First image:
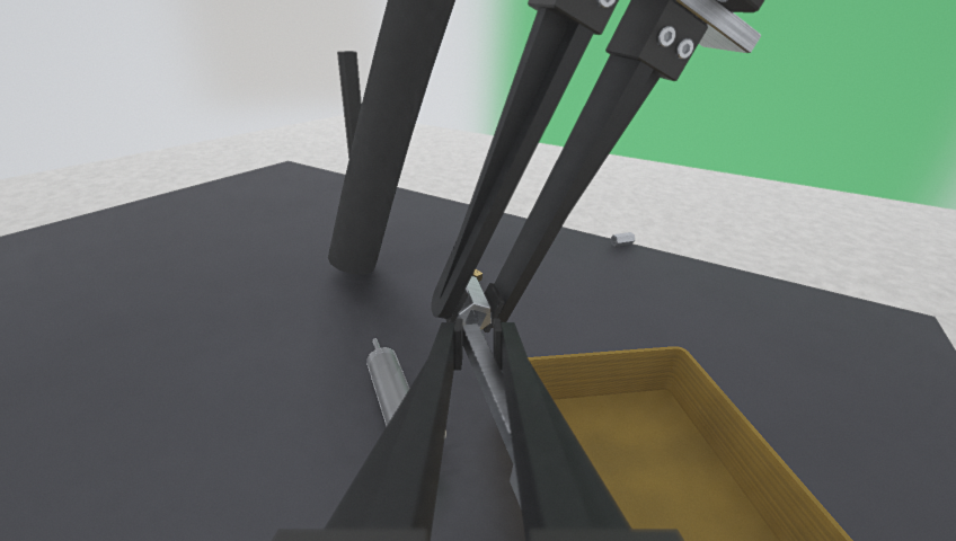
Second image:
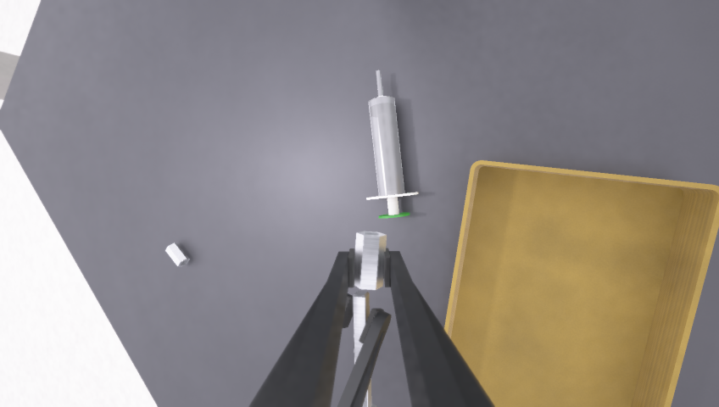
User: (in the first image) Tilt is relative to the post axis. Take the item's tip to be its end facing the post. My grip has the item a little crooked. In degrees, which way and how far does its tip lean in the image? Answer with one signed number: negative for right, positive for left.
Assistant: 3.1°
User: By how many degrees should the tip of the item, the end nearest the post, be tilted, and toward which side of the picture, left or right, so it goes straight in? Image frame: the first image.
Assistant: 3.1° to the right
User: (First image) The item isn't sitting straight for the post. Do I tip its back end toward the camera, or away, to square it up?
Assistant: Toward
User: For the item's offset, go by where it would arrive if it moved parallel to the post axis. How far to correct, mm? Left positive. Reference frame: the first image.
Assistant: 4 mm
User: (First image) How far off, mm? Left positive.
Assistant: -4 mm
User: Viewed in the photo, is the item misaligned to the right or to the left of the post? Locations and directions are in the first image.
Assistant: Right
